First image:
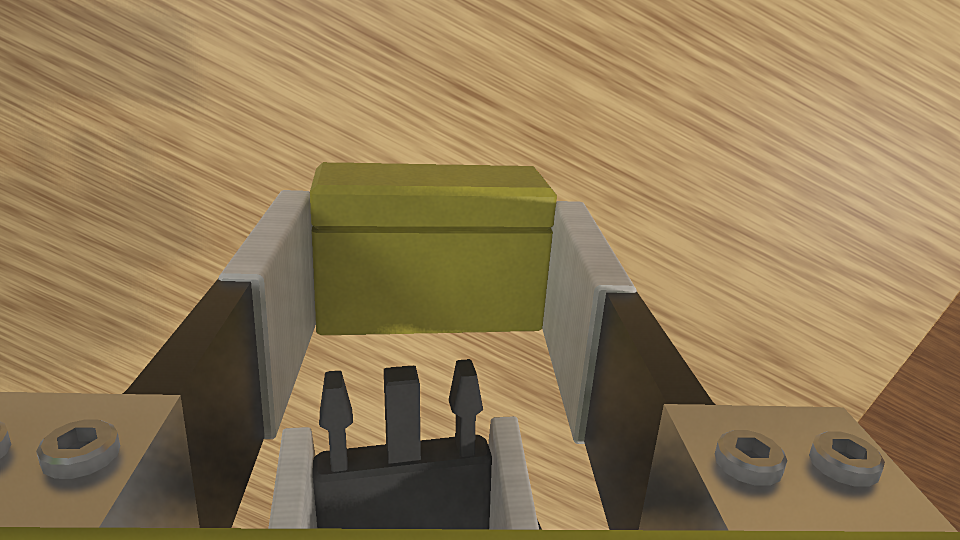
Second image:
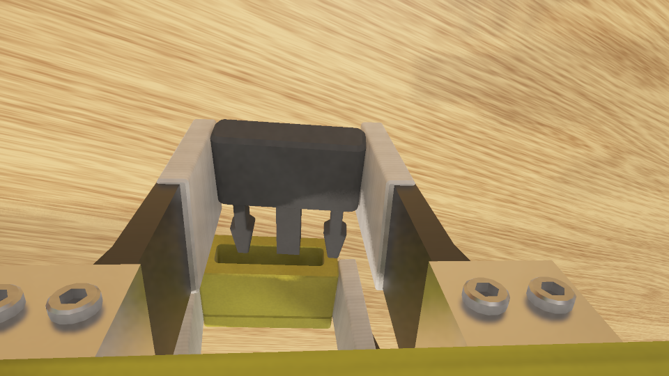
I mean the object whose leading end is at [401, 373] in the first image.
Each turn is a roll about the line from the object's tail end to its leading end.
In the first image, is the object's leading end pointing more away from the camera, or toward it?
toward

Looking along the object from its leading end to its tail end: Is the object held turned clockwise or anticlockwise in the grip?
anticlockwise
